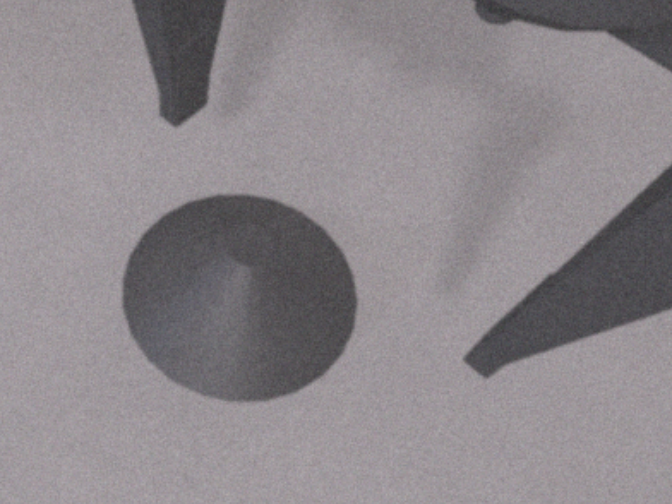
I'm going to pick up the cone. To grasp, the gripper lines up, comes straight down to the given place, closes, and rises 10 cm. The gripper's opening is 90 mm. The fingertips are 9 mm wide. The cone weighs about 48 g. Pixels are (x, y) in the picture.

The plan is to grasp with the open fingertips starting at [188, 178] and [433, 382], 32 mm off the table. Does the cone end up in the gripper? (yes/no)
no
